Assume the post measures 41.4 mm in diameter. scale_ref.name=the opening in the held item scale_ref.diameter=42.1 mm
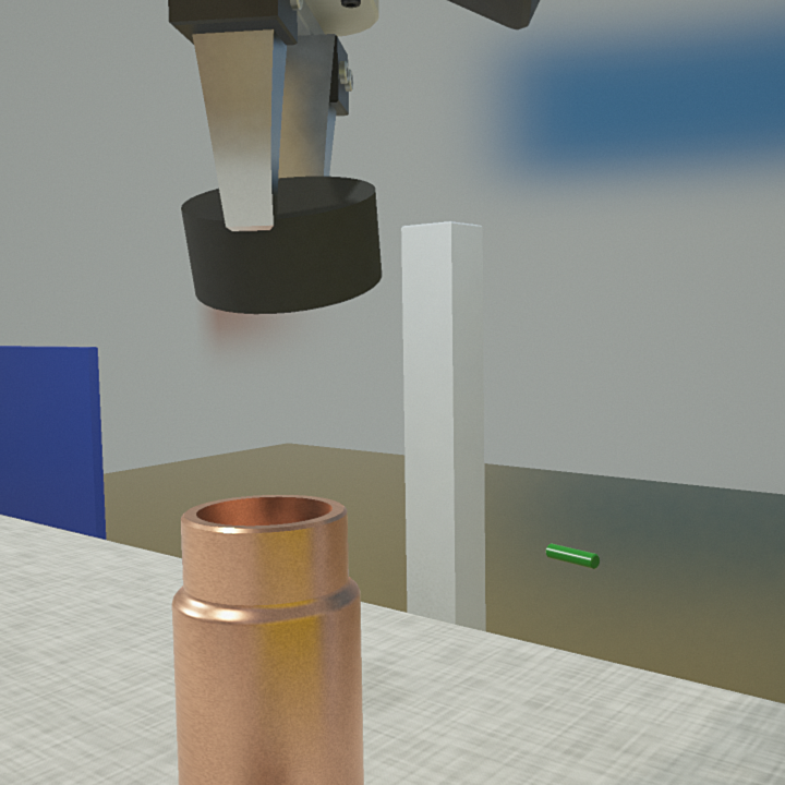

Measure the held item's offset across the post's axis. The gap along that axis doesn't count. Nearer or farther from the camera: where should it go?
farther
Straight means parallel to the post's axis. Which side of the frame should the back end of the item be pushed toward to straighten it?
Right
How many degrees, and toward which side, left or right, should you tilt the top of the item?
6 degrees, right
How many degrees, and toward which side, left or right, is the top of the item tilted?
6 degrees, left
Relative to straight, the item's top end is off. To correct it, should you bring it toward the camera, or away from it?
away
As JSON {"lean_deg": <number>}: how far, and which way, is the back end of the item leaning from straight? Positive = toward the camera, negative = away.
{"lean_deg": 19}
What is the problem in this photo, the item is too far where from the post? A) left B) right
B
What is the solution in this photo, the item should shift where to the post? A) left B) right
A
